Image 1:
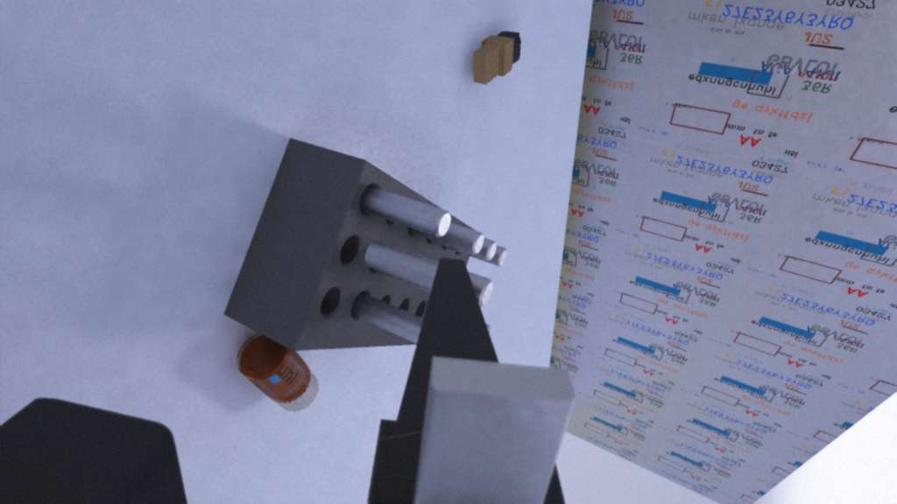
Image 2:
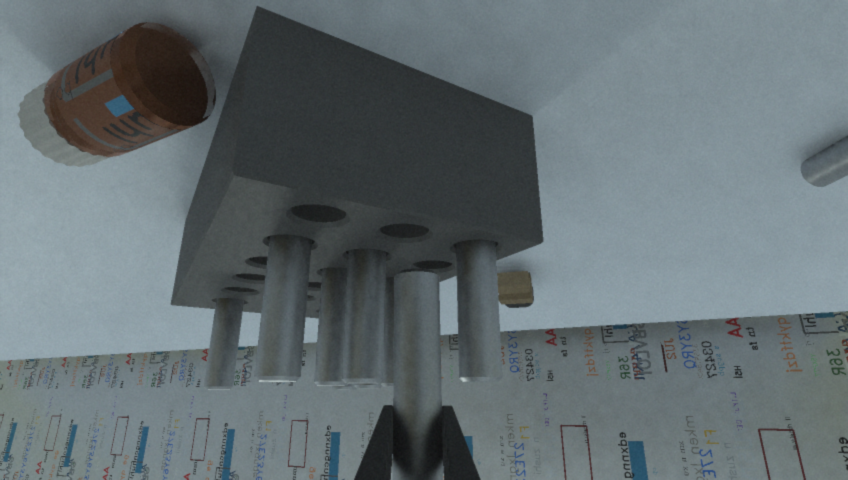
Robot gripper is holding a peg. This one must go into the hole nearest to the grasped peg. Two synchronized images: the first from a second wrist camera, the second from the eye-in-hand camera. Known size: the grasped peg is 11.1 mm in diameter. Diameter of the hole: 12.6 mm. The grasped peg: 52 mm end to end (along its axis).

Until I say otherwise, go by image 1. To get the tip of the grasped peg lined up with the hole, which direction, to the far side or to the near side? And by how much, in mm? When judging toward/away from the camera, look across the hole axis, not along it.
far side, 3 mm

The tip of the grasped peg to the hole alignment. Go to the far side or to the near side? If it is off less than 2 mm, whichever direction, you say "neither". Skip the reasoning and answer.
far side

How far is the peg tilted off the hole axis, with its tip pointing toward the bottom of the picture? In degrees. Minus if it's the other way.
1

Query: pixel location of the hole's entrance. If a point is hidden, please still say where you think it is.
[351, 251]

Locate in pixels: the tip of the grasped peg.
[370, 253]

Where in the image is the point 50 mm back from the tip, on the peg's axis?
[483, 292]

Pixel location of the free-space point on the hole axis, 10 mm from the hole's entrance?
[370, 258]

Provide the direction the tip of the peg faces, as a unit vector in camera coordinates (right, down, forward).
[-0.88, -0.29, 0.37]

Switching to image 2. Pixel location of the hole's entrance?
[404, 233]

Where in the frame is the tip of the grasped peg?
[416, 273]

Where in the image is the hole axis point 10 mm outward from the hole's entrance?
[403, 271]

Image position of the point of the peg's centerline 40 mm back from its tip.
[417, 449]

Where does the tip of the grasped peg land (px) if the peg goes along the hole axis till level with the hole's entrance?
[416, 232]

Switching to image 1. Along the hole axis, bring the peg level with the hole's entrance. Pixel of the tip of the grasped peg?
[350, 245]
